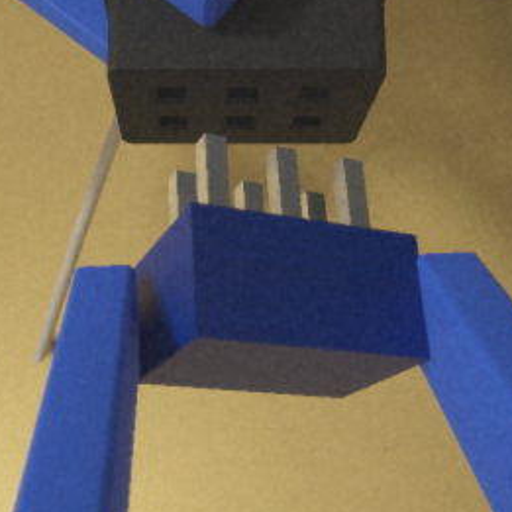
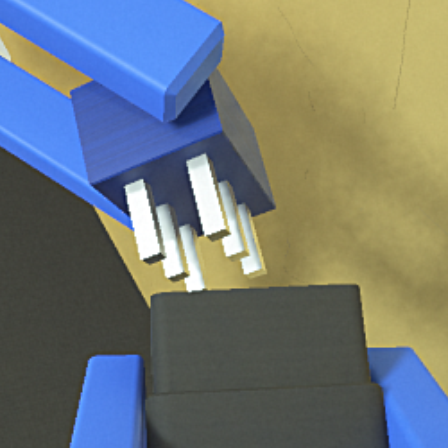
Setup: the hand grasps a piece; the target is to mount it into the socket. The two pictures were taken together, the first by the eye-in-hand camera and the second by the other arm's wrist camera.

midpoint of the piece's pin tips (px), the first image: (263, 170)
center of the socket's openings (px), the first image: (241, 110)
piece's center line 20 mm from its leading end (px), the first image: (272, 284)
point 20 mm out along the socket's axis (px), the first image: (241, 221)
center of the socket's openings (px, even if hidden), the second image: (240, 326)
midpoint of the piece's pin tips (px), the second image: (208, 266)
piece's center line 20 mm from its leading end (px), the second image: (184, 172)
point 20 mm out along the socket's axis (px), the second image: (232, 221)
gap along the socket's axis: 12.7 mm
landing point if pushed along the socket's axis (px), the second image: (212, 332)
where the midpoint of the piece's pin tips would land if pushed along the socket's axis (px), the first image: (263, 98)
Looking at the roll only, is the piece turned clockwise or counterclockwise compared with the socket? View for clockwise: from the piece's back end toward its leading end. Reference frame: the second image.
clockwise
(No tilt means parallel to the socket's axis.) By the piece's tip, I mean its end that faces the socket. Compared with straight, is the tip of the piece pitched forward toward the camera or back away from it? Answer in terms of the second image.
The tip is pitched forward toward the camera.
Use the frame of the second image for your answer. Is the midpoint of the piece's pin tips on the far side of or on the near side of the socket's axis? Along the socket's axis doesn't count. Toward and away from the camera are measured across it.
far side
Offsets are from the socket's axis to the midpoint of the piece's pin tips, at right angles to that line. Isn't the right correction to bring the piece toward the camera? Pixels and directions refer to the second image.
Yes
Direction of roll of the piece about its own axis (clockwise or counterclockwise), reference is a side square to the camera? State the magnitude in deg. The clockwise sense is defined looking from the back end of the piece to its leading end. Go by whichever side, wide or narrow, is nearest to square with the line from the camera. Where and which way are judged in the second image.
14 degrees clockwise
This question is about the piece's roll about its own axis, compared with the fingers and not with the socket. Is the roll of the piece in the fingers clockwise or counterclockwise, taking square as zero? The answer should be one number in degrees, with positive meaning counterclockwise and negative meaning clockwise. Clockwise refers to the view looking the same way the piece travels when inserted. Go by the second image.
-23
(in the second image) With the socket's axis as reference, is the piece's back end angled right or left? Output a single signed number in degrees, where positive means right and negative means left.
-9
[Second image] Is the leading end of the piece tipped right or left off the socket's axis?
right
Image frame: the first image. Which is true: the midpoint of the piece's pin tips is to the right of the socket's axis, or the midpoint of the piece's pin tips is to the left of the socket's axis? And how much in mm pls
3.7 mm right
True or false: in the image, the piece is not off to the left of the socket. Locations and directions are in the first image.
True
